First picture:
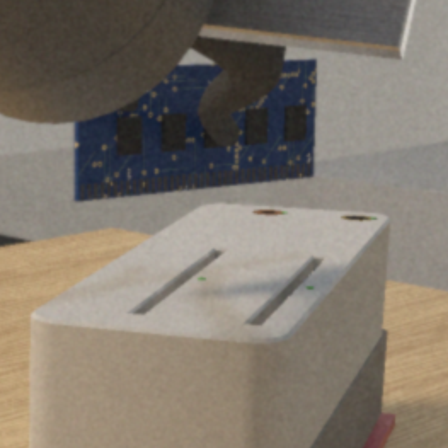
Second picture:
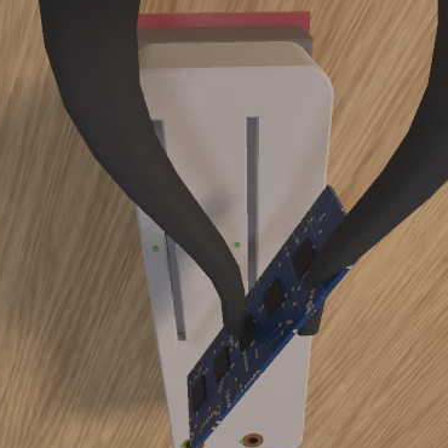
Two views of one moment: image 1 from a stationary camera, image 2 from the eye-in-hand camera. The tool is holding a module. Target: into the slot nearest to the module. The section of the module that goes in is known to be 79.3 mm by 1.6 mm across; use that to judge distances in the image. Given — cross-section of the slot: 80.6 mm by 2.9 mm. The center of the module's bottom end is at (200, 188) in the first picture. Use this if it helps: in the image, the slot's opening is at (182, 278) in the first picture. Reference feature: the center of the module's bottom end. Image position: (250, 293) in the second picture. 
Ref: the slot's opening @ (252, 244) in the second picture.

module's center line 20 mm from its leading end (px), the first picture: (201, 107)
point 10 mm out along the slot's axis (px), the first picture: (184, 238)
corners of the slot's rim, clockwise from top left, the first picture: (130, 312), (215, 248), (226, 249), (142, 313)
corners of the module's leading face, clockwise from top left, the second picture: (323, 189), (328, 192), (193, 374), (189, 372)
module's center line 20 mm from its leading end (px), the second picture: (259, 338)
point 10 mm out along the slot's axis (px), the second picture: (255, 259)
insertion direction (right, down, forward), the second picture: [-0.10, -0.61, 0.79]
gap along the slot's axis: 21.9 mm
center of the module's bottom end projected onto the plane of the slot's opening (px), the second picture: (244, 255)
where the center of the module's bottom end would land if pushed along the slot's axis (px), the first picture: (197, 275)

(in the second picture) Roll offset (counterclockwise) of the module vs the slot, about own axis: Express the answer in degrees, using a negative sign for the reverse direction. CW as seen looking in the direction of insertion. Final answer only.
-31.8

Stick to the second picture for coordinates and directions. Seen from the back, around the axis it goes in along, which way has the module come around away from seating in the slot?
Clockwise

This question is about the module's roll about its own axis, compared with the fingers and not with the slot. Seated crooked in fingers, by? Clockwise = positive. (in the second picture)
+32.2°

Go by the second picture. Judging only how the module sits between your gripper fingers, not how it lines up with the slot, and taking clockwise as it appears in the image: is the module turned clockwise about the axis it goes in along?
Yes

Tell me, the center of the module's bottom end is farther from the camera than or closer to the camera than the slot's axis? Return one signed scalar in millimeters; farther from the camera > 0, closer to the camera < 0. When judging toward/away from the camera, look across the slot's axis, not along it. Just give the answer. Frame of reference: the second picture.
3.8

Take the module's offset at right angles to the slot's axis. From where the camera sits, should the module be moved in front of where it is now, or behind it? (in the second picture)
in front

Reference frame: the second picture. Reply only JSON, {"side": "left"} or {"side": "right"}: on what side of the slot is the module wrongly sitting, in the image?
{"side": "left"}

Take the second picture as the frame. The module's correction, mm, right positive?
3.1 mm

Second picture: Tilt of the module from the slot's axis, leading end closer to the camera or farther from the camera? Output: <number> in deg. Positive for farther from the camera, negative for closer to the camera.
-3.0

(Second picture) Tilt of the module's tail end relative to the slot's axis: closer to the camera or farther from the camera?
farther

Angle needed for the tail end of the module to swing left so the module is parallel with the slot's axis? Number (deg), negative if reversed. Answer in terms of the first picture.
-1.5

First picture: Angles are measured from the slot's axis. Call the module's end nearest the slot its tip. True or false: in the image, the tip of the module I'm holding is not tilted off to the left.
True
